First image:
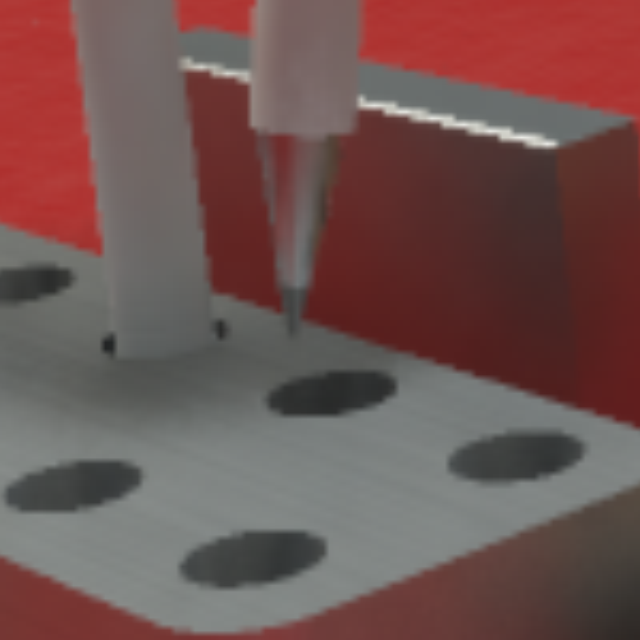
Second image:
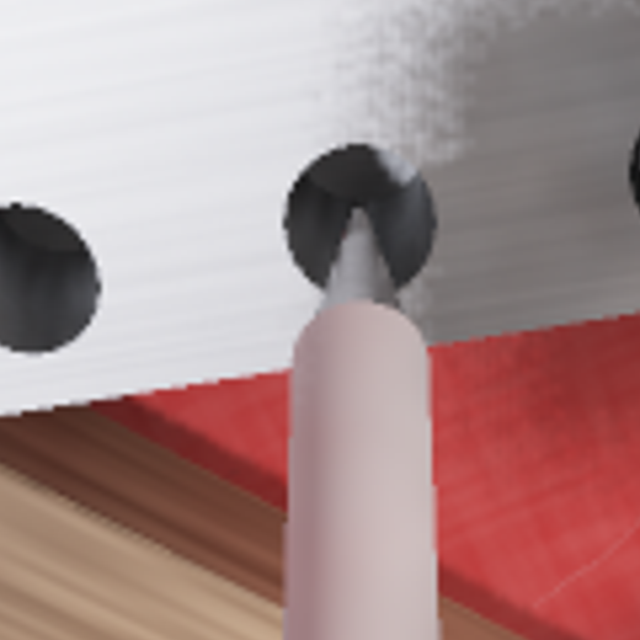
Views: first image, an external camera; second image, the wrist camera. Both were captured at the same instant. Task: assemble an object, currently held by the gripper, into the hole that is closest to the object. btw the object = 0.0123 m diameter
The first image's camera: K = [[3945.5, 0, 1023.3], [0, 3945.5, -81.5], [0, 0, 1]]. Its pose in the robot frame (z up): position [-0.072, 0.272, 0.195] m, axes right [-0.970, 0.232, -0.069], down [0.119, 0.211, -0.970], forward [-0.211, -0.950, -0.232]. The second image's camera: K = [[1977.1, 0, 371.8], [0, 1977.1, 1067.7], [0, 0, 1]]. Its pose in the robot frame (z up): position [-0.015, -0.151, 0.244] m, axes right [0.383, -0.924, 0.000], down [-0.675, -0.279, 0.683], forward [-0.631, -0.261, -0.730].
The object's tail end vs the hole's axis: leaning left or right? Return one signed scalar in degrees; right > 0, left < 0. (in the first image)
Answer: 9.1
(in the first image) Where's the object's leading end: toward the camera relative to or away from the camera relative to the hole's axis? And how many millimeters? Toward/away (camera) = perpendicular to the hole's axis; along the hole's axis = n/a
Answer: Toward, 1.6 mm
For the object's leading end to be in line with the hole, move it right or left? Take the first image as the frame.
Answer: Right
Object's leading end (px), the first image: (292, 335)
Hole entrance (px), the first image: (331, 393)
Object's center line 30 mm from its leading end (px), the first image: (304, 83)
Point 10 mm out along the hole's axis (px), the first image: (322, 313)
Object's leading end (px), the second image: (359, 213)
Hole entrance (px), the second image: (359, 224)
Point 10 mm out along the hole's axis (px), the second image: (359, 262)
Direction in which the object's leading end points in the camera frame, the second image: [-0.01, -0.80, 0.60]
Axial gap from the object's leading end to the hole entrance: 8.4 mm
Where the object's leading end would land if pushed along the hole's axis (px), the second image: (359, 182)
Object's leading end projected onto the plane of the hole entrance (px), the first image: (300, 402)
